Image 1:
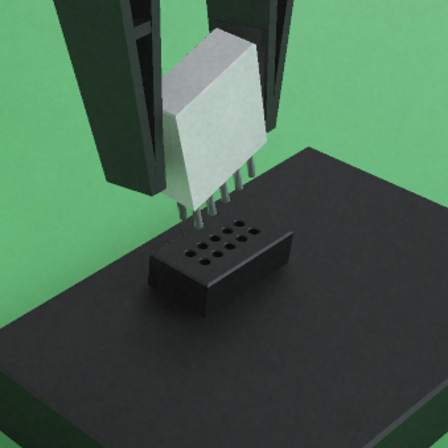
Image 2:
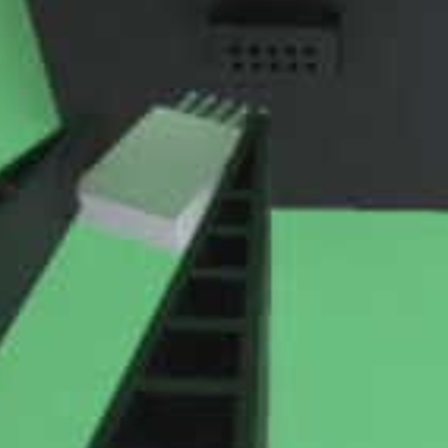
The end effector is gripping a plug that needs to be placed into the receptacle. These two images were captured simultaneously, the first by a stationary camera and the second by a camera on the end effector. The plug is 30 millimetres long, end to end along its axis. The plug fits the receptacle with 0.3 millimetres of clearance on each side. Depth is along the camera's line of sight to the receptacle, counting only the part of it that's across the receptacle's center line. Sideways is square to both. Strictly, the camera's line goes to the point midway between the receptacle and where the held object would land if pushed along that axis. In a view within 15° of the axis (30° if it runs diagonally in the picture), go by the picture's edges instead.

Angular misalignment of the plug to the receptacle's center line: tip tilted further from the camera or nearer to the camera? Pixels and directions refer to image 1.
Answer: further
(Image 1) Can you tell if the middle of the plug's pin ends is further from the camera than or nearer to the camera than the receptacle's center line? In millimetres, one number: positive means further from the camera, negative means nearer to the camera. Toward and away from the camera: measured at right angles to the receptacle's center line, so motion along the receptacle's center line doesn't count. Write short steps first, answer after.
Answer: Image 1: tip at (217, 196), receptacle at (222, 241)
Image 2: tip at (229, 110), receptacle at (272, 59)
Let g be the gap along the axis, d the offset away from image 1's camera, and s the offset to the right in image 1
s ≈ -1.7 mm
In image 1 it looks 7.9 mm out along the axis: 0.82 g + 0.57 d = 7.9
In image 2 it looks 10.9 mm out along the axis: 0.57 g - 0.67 d + 0.48 s = 10.9
Solving: g = 13.7 mm, d = -5.8 mm
Final answer: -5.8
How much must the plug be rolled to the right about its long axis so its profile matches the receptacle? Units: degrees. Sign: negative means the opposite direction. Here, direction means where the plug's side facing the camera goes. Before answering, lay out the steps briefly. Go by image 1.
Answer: Across its tip, its midline runs from (188, 224) to (246, 168)
Matched to the receptacle, that would run from (189, 224) to (246, 168)
So it's rolled about 1° to the left
Final answer: 1
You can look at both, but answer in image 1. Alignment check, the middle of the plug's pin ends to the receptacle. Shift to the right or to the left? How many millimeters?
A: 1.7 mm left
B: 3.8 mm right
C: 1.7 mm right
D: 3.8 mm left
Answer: C
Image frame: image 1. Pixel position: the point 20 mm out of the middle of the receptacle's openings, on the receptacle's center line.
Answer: (233, 149)
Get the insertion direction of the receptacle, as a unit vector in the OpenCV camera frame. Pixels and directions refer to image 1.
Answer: [0.06, 0.76, 0.65]
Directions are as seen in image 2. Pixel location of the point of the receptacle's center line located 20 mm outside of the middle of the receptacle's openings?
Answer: (254, 123)
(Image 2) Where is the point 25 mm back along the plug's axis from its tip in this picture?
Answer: (146, 202)
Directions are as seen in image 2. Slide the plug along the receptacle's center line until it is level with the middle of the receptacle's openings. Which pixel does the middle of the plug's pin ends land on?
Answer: (243, 67)
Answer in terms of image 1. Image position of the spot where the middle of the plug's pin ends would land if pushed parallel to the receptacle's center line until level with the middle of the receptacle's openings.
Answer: (210, 259)
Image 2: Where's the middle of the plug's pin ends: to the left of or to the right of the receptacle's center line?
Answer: left
